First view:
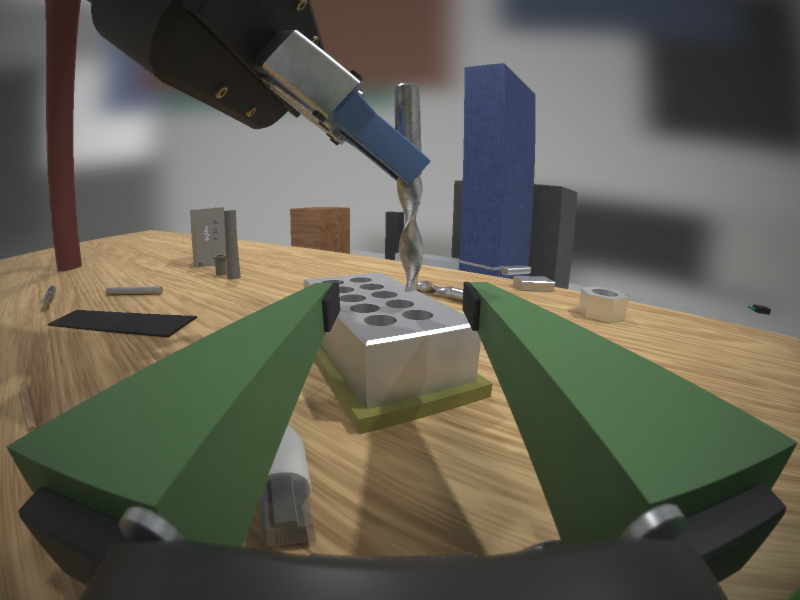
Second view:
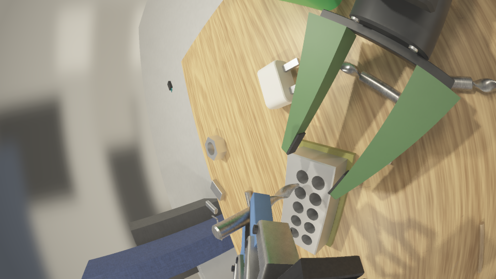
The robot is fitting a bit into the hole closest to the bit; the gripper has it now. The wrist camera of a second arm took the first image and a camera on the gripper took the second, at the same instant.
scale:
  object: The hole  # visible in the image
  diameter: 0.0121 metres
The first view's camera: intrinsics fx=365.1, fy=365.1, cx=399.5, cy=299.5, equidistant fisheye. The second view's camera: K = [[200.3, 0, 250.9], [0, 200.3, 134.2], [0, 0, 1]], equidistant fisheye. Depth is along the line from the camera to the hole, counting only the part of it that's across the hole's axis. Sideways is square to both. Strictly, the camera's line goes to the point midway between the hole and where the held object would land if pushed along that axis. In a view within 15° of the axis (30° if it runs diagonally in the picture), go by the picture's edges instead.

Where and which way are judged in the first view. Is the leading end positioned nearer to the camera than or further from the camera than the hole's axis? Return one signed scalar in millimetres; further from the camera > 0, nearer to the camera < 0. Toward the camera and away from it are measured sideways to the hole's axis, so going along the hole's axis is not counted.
4.5
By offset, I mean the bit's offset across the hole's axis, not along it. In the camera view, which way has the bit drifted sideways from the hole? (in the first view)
To the left
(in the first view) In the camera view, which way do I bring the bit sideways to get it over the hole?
To the right
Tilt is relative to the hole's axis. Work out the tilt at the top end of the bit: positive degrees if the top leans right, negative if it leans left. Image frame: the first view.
-3°
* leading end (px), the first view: x=412, y=288
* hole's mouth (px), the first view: x=417, y=314
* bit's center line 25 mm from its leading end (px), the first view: x=410, y=223
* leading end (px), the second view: x=295, y=186
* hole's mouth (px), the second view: x=302, y=177
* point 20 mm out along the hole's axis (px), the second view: x=287, y=185
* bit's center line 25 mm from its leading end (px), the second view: x=275, y=198
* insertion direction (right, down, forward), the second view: [0.74, -0.16, 0.65]
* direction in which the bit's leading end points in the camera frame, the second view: [0.71, -0.18, 0.68]
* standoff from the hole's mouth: 8.9 mm
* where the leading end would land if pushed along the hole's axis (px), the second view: x=301, y=182
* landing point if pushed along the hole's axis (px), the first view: x=411, y=310
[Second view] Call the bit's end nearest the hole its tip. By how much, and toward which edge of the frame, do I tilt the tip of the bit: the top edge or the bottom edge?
3° toward the bottom edge
